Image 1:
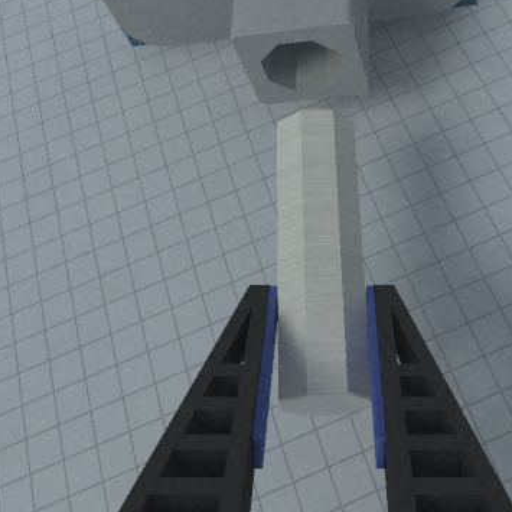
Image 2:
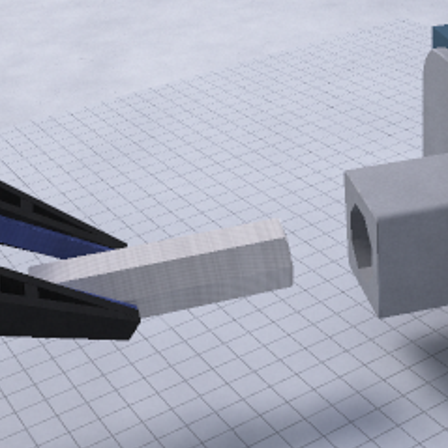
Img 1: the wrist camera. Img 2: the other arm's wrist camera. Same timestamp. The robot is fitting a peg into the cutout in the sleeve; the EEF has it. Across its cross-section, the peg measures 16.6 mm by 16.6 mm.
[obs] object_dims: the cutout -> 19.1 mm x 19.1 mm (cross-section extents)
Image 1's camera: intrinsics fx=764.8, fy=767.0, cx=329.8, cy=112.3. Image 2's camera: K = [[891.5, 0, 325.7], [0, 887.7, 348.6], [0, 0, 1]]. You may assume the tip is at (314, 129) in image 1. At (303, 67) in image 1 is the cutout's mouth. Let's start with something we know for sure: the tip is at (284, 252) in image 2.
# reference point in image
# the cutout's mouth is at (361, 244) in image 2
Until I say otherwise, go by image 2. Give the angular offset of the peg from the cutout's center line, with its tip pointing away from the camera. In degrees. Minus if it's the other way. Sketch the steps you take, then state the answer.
If it were straight, the peg would be seen about 82° from end-on
It's seen about 80° from end-on
Its back end leans 82 - 80 = 2° closer to the camera, so its tip points farther from the camera
Answer: +2

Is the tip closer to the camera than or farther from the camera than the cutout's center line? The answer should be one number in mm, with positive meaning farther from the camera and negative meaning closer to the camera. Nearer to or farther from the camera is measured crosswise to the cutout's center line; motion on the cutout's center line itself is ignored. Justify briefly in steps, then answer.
Image 2: tip at (284, 252), cutout at (361, 244)
Image 1: tip at (314, 129), cutout at (303, 67)
Let g be the gap along the axis, d the offset away from image 2's camera, and s the offset downward in image 2
s ≈ -1.3 mm
In image 2 it looks 18.5 mm out along the axis: 0.97 g + 0.23 d = 18.5
In image 1 it looks 2.9 mm across the axis (right is positive): -0.72 d + 0.69 s = 2.9
Solving: g = 20.3 mm, d = -5.3 mm
Answer: -5.3

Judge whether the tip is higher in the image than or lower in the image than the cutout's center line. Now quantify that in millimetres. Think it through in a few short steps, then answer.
Tip at (284, 252), cutout at (361, 244)
Gap along the axis ≈ 20.2 mm
Pushed straight in, it lands at (365, 237)
Its miss has a component of 5.4 px up in the image
Scale that way ≈ 4.07 px/mm
Offset = 5.4 / 4.07 = 1.3 mm
Answer: Higher, 1.3 mm

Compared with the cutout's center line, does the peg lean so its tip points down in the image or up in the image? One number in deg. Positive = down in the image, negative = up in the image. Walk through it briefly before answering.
Tip at (284, 252)
30 mm back along its center line: (160, 277)
If it were straight, that would be at (159, 275)
The difference has a component of 2.8 px down in the image
At about 4.29 px/mm, that's 2.8 / 4.29 = 0.7 mm
Its back end leans asin(0.7 / 30) = 1° that way, so its tip points up in the image
Answer: -1

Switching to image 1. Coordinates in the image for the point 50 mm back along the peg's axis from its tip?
(323, 359)

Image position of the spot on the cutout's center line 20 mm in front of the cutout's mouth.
(301, 138)

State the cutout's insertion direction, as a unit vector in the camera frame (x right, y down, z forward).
[0.00, -0.84, 0.54]

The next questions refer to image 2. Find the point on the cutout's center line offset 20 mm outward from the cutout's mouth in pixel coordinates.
(283, 258)

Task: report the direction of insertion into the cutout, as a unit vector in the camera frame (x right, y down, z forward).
[0.97, -0.20, 0.17]

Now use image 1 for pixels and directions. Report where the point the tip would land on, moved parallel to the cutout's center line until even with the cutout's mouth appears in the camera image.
(315, 55)
